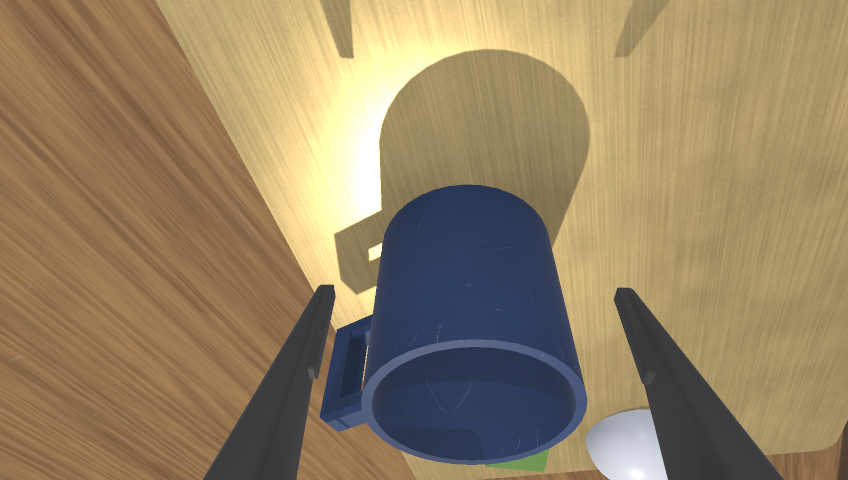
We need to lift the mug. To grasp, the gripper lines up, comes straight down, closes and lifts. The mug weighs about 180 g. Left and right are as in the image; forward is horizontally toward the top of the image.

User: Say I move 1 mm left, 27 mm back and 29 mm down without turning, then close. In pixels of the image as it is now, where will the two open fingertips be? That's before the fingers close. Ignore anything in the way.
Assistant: (352, 283) and (575, 285)

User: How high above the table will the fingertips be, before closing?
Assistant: 37 mm

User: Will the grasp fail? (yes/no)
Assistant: no
